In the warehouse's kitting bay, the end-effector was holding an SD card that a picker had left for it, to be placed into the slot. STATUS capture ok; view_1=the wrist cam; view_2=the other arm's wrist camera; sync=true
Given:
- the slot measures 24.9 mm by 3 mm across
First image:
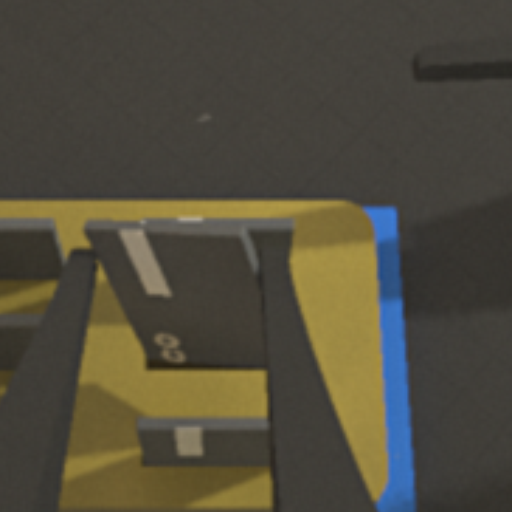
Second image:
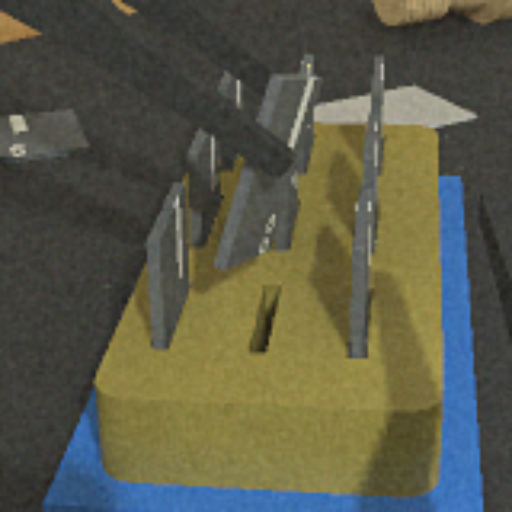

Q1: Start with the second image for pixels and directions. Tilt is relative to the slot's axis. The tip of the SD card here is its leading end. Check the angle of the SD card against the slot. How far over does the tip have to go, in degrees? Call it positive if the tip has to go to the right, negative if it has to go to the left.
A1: +18°

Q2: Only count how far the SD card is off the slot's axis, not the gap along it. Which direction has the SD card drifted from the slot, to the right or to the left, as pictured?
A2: It has drifted to the left.

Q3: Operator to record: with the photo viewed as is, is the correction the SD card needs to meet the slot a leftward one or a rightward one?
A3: Rightward

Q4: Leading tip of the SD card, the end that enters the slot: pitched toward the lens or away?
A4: Toward the lens

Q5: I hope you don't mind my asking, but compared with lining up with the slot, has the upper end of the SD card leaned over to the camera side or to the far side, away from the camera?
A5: Far side

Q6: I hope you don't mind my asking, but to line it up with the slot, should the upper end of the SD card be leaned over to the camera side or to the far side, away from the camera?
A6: Camera side
